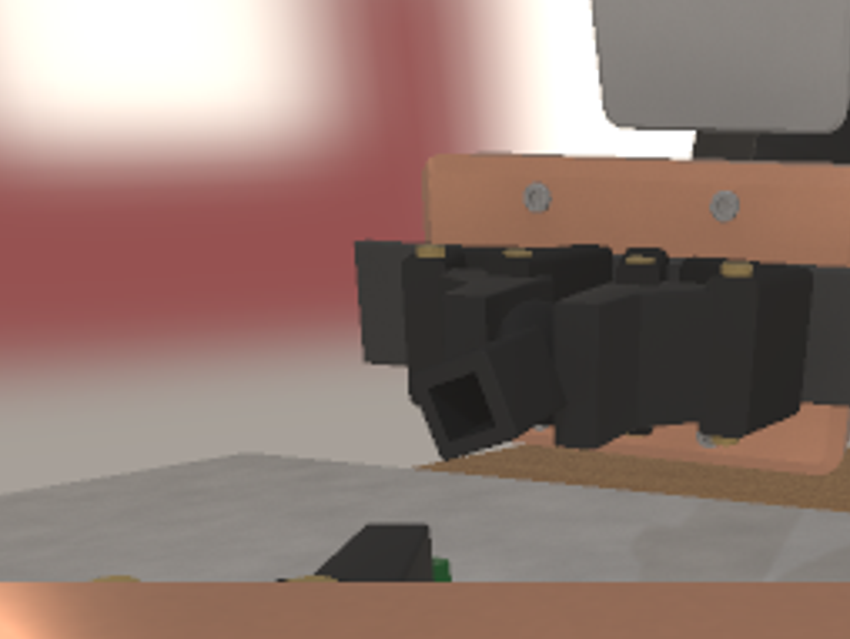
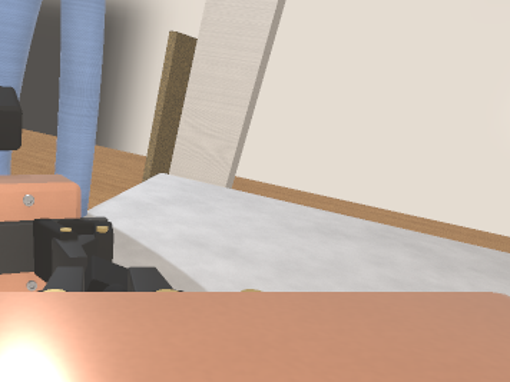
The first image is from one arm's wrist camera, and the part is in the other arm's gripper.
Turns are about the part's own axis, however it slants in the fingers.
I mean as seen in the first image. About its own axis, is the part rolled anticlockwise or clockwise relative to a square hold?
Anticlockwise

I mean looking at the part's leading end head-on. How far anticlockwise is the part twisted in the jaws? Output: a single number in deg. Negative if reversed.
22
